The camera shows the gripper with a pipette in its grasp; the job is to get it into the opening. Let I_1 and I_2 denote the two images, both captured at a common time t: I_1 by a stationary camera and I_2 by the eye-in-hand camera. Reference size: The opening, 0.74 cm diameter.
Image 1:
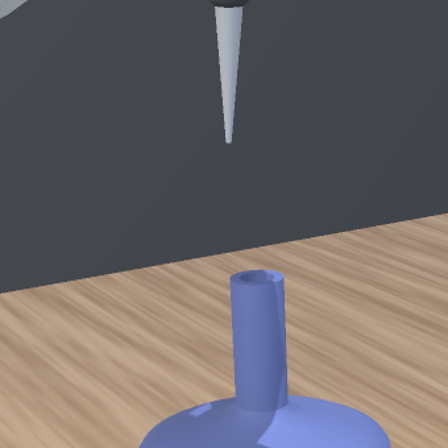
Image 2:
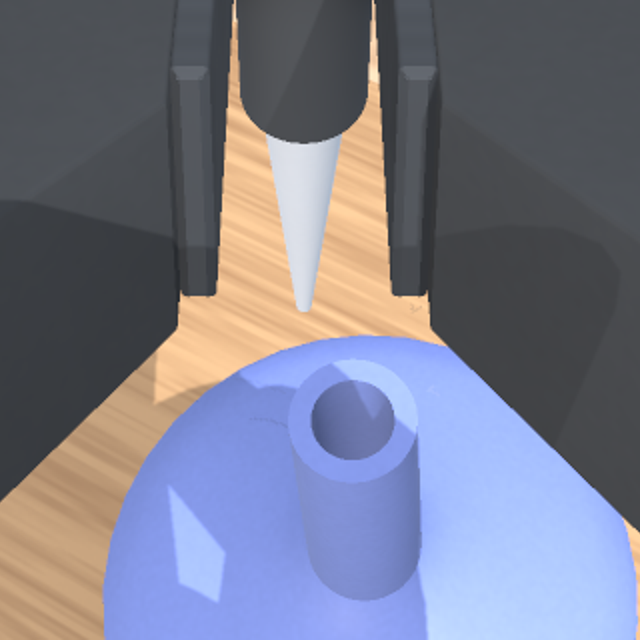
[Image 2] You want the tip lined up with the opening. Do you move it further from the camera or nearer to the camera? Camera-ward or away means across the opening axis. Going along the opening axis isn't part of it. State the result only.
further
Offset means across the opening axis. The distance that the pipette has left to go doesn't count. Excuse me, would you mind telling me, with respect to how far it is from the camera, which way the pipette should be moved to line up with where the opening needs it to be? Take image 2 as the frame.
Farther from the camera
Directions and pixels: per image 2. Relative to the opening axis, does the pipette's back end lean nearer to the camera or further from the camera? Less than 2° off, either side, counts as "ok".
ok
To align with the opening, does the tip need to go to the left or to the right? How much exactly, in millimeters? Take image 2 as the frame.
3 mm right
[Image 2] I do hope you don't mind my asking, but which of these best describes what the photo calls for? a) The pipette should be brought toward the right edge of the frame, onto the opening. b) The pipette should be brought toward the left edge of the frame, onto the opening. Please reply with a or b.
a
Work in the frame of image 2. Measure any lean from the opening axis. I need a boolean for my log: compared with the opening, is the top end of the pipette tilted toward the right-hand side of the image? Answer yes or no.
yes
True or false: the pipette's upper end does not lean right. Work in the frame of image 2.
false
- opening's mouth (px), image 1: x=256, y=277
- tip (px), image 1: x=228, y=142
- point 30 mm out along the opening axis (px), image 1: x=250, y=137
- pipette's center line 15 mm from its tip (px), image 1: x=228, y=68
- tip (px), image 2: x=304, y=305
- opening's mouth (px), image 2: x=352, y=419
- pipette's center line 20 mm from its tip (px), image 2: x=304, y=161
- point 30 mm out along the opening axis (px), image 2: x=336, y=248
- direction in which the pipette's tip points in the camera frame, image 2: [0.00, 0.66, 0.75]
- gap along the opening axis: 30 mm
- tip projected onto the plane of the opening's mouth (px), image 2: x=324, y=469
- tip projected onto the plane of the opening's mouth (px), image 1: x=235, y=281
